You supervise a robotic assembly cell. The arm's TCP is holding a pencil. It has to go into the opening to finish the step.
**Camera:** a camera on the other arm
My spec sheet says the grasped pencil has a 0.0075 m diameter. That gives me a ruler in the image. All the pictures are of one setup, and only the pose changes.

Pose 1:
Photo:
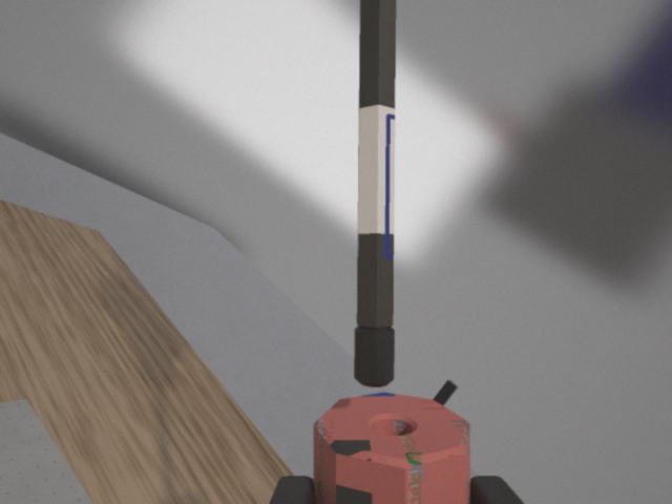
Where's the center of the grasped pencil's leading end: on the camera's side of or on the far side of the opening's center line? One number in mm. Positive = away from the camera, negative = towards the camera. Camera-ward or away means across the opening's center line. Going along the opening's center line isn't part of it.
-3.0

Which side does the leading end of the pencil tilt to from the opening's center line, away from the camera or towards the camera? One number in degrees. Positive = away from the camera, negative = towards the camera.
-2
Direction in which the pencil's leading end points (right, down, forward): [-0.01, 1.00, -0.01]

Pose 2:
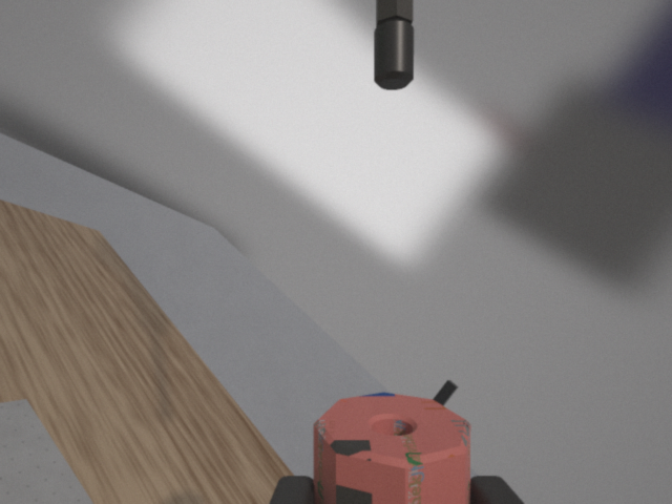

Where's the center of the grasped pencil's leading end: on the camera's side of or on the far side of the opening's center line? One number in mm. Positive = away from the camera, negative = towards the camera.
0.0

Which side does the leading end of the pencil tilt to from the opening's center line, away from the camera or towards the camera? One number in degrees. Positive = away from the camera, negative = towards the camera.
0
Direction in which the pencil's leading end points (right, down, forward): [0.00, 1.00, 0.03]

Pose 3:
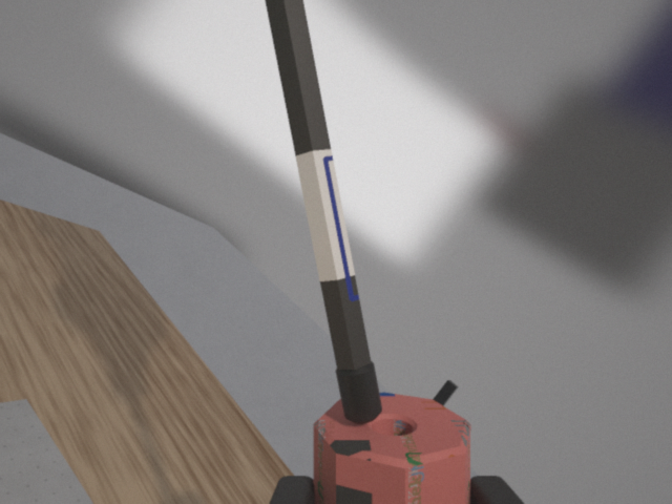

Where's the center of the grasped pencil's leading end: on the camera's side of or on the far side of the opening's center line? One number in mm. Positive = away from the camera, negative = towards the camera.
-0.8

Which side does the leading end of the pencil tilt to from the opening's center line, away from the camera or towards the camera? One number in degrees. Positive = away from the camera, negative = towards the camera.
5
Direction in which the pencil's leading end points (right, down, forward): [0.19, 0.98, 0.09]

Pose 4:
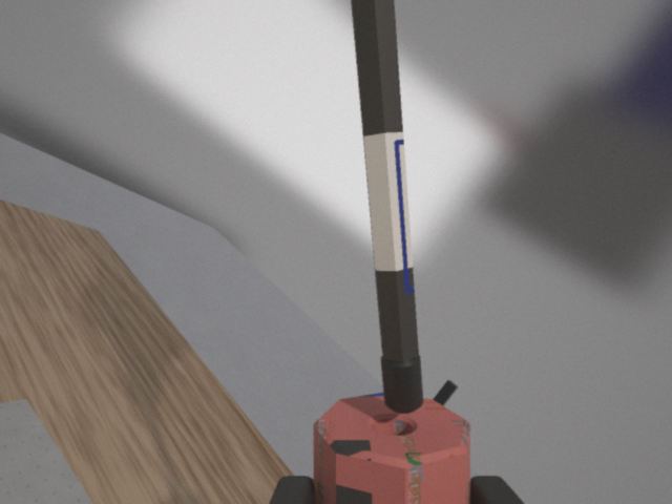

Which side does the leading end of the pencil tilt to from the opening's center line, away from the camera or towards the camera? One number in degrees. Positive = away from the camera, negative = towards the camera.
10
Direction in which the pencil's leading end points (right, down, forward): [0.10, 0.98, 0.19]

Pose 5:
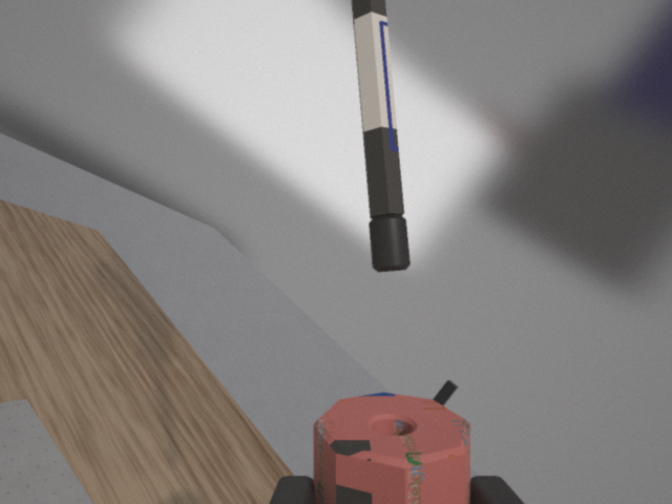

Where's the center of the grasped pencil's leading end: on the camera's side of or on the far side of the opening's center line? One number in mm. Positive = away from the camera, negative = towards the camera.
1.8

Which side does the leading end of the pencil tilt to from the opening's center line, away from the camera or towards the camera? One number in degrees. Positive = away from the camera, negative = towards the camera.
-4
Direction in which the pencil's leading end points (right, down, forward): [0.08, 1.00, -0.06]

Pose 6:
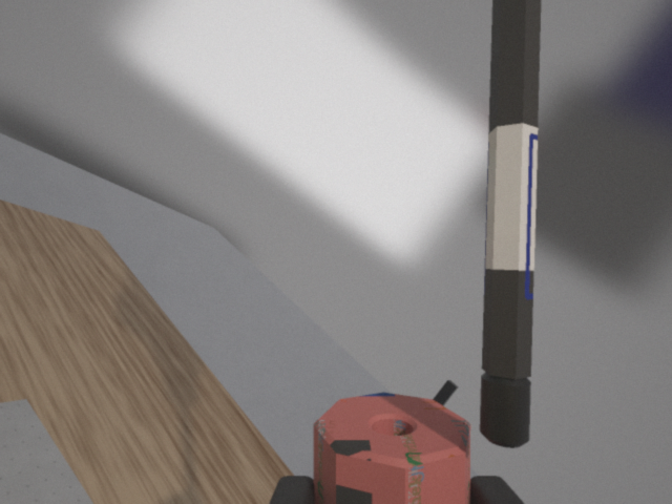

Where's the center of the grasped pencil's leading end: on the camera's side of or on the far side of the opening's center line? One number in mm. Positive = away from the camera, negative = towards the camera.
-7.8

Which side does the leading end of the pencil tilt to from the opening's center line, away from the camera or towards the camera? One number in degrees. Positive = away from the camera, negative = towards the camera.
-3
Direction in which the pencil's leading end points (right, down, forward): [-0.04, 1.00, -0.02]
